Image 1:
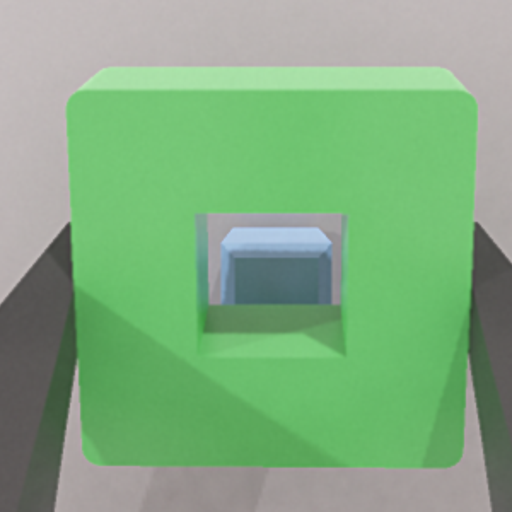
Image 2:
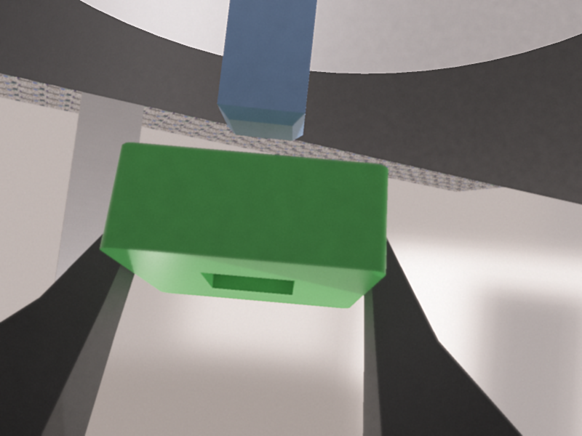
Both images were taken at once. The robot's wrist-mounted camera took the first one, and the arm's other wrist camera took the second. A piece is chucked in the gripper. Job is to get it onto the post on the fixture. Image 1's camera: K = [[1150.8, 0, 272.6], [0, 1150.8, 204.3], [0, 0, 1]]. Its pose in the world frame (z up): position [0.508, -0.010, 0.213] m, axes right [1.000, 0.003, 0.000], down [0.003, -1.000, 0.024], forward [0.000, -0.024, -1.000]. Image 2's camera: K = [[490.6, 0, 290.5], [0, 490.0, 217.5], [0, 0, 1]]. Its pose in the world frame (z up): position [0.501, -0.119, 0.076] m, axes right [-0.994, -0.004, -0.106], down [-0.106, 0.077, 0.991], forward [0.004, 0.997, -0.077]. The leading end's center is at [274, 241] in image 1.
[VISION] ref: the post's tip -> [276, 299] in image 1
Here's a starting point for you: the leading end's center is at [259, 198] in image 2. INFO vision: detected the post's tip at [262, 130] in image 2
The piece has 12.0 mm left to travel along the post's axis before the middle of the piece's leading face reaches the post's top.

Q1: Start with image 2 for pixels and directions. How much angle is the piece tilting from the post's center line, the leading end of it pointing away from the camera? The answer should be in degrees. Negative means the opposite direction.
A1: +13
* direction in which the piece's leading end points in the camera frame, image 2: [0.08, -0.95, 0.30]
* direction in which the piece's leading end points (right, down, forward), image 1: [0.02, -0.25, 0.97]
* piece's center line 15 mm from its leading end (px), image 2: [251, 269]
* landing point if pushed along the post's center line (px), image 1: [274, 236]
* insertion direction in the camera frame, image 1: [0.00, -0.02, 1.00]

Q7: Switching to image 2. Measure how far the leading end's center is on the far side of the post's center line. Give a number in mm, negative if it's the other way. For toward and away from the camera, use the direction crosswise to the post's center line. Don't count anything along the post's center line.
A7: +8.7

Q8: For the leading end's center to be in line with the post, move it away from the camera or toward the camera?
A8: toward
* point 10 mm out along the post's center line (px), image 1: [276, 307]
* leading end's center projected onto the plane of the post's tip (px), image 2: [266, 141]

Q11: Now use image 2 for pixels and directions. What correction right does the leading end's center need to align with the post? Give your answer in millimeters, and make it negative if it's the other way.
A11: -1.0

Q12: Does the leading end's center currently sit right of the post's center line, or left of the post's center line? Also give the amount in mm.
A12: right, 1.0 mm
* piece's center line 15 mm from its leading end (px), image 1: [272, 278]
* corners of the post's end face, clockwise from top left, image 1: [234, 258], [318, 258], [318, 341], [234, 341]

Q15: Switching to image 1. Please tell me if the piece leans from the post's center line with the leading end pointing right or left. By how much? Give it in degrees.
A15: right, 1 degree

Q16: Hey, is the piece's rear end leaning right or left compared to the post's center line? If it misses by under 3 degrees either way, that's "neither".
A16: neither
